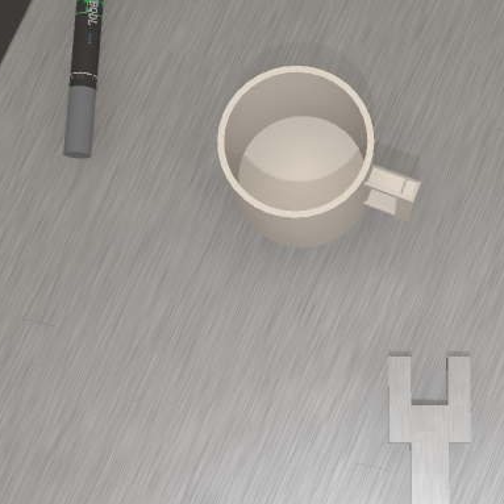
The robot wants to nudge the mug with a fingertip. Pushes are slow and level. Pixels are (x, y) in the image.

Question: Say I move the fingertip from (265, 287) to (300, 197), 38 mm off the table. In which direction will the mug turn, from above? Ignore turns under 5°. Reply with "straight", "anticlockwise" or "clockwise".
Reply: straight
